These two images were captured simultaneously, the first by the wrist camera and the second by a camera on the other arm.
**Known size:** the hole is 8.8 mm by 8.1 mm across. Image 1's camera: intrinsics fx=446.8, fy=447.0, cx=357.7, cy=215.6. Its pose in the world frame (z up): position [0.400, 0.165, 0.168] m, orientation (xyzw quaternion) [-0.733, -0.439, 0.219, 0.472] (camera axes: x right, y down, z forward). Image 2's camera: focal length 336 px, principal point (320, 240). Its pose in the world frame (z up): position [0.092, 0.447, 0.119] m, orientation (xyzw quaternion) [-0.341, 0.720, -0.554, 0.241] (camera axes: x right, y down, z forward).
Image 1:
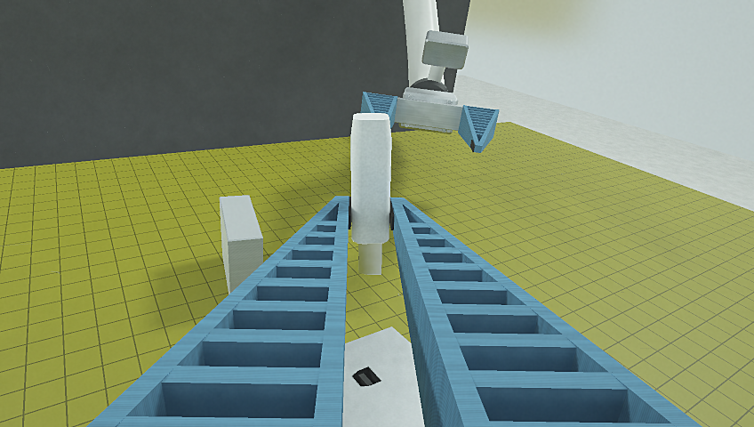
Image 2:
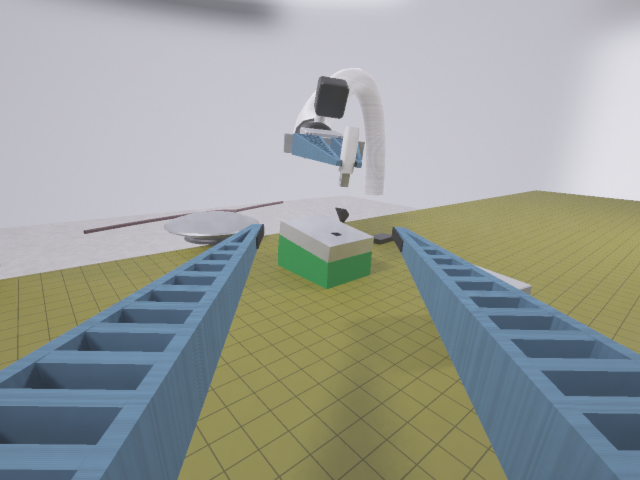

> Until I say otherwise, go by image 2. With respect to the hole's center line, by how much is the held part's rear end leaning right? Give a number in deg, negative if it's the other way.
+1
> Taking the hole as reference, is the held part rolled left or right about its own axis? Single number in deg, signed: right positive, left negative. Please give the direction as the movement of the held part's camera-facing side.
-31
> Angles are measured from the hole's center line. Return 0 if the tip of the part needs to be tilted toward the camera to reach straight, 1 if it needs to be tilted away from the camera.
1
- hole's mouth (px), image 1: (365, 377)
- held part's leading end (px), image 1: (369, 269)
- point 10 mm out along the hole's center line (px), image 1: (366, 355)
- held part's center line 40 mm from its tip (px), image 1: (370, 149)
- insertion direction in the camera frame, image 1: [-0.03, 0.93, 0.36]
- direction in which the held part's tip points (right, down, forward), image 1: [0.00, 0.92, 0.40]
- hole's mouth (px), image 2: (336, 234)
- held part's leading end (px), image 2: (343, 186)
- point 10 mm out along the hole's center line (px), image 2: (337, 223)
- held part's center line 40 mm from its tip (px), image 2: (350, 139)
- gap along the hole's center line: 44.6 mm
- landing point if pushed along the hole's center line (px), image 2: (336, 234)
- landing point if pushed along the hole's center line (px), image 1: (365, 377)
